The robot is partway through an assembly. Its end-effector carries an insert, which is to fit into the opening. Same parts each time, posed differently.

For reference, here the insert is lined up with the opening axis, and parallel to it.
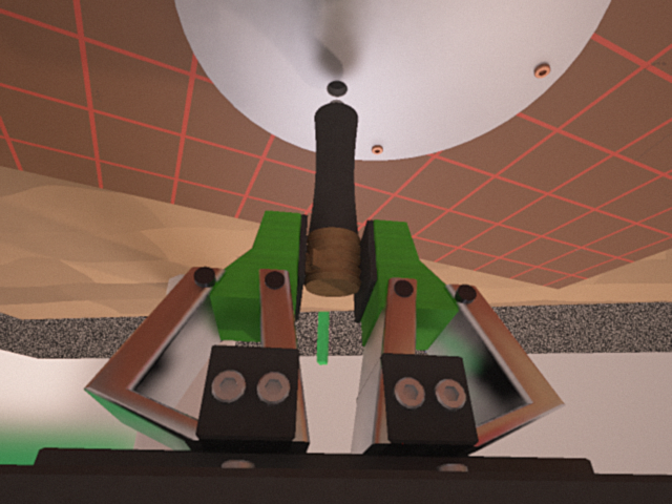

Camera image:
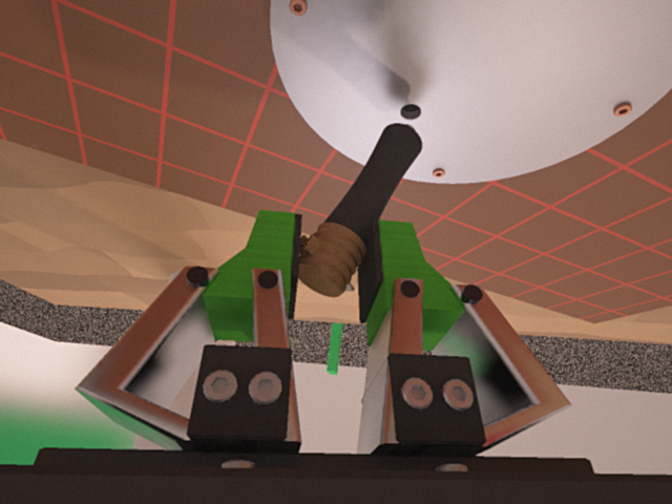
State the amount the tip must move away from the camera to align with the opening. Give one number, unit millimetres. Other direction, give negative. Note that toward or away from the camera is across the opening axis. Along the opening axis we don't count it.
-1.0
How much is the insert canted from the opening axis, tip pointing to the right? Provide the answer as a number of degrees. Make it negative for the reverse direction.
+20
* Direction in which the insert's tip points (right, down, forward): [0.45, -0.76, 0.47]

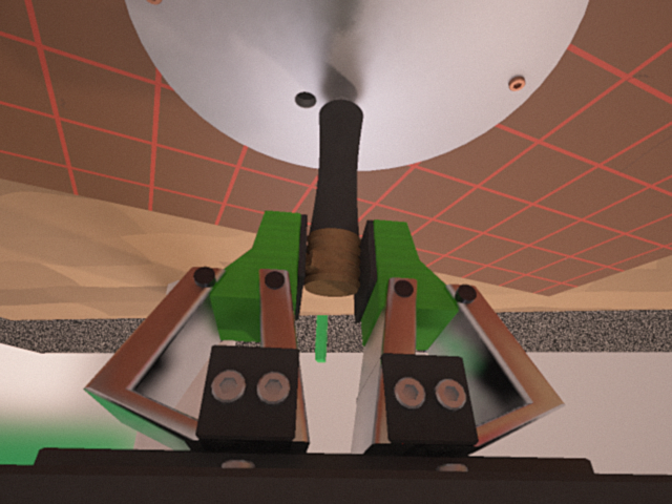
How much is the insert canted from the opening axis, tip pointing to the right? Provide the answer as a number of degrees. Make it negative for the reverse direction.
+1
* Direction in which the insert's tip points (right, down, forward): [0.05, -0.91, 0.40]

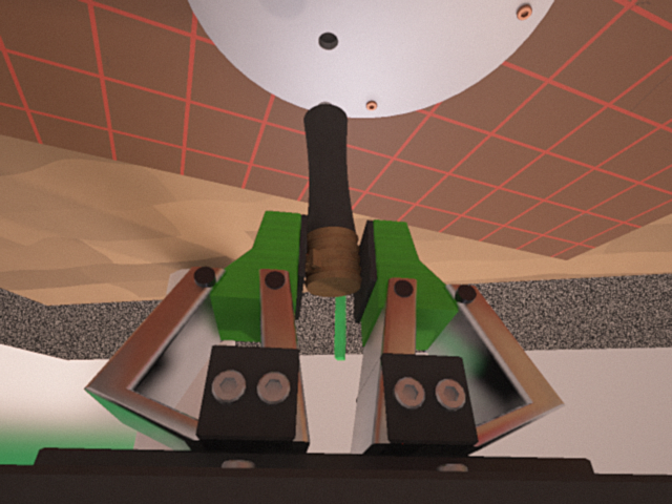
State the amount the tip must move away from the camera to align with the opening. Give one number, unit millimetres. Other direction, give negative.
-3.0
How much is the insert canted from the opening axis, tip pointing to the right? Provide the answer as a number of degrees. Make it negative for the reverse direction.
-4
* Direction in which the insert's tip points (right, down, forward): [-0.05, -0.89, 0.45]
